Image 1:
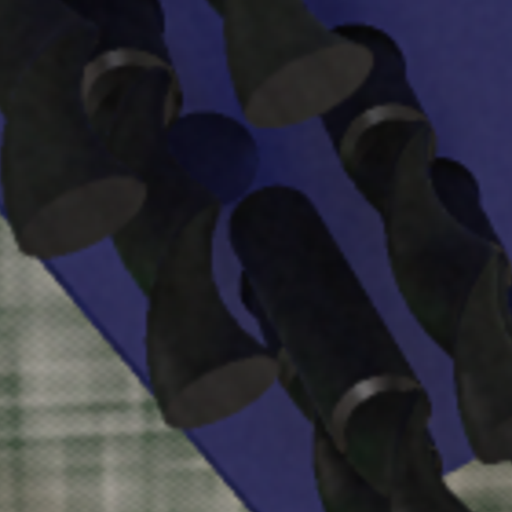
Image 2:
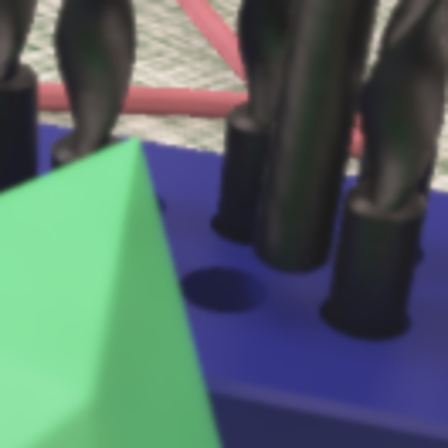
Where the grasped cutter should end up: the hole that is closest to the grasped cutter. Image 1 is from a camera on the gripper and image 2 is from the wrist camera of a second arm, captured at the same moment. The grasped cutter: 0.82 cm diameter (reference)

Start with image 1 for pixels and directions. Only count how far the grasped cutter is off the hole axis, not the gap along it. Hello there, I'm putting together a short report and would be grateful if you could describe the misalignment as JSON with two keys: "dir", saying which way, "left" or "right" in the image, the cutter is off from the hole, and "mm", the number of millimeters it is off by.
{"dir": "right", "mm": 3.7}
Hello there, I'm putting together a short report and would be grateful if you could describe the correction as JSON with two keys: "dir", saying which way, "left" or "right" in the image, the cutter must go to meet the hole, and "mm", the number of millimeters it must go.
{"dir": "left", "mm": 3.7}
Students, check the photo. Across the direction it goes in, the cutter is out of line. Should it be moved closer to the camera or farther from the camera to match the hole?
Closer
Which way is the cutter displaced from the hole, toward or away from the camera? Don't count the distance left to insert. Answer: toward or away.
away
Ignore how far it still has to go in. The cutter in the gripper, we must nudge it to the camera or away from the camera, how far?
To the camera, 5.6 mm.
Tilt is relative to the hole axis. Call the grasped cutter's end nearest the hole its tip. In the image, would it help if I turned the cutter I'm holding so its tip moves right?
Yes
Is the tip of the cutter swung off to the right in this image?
No.
